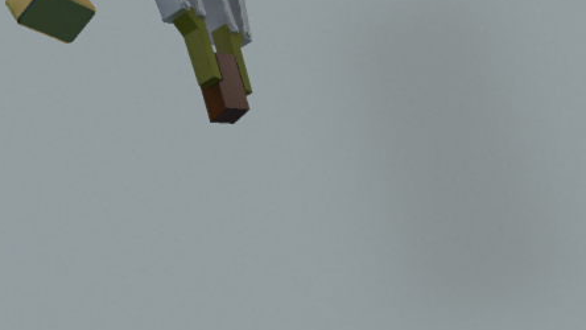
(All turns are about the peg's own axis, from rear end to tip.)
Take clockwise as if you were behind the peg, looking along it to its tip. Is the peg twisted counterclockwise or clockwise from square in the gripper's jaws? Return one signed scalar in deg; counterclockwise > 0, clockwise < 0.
-20
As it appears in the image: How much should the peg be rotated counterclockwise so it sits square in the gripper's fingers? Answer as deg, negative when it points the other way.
-20
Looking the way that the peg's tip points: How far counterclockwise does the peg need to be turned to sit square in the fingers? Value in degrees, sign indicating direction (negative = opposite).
20
